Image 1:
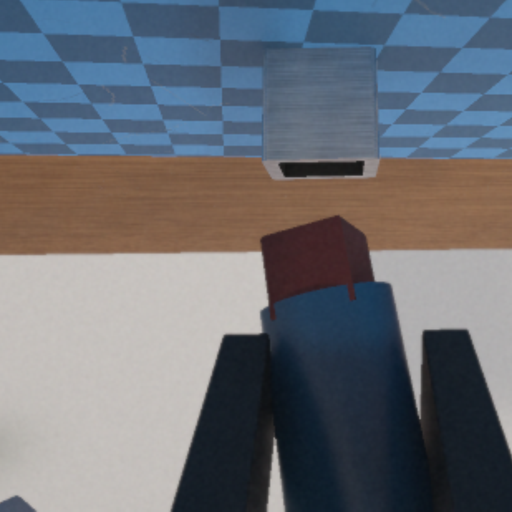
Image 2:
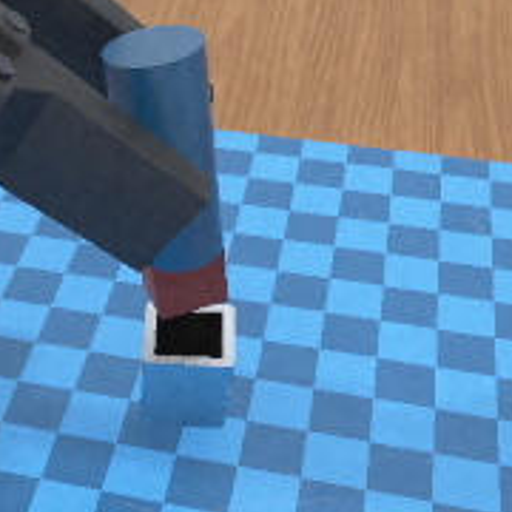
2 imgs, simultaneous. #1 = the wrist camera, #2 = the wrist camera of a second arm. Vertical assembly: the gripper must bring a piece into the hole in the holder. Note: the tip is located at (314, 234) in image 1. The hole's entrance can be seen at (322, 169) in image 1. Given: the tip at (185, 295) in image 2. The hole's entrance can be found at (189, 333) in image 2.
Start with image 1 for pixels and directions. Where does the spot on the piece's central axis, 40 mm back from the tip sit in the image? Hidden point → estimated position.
(349, 446)
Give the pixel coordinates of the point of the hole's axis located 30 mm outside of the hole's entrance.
(324, 316)
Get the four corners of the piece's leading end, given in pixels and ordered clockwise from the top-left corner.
(262, 236), (338, 214), (363, 232), (293, 251)
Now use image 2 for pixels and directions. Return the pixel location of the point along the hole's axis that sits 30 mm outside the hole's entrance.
(199, 234)
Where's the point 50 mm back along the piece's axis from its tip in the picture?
(156, 77)
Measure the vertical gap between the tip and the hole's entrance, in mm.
13.7 mm
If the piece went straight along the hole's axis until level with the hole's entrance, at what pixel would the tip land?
(181, 337)
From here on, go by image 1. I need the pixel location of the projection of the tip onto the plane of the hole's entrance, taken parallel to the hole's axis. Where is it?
(313, 168)
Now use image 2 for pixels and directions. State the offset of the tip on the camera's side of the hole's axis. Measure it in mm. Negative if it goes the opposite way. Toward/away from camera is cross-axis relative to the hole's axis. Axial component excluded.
1.8
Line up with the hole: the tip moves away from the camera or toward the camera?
Away
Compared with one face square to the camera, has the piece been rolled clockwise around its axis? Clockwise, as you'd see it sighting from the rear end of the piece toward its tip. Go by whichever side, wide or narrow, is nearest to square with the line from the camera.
No
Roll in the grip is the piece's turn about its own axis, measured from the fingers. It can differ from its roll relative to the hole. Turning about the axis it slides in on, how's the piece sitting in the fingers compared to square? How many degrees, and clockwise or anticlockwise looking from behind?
19 degrees anticlockwise
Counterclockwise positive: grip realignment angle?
-19°
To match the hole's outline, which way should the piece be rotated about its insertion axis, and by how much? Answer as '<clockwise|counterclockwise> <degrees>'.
clockwise 18
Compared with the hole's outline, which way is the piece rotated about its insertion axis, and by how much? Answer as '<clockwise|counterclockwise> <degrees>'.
counterclockwise 18
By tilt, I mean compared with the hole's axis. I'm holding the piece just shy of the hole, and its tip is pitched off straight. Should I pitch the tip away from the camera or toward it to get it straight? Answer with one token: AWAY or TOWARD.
AWAY
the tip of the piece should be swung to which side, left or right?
left
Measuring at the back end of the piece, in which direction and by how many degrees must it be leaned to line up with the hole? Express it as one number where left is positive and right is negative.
-11°
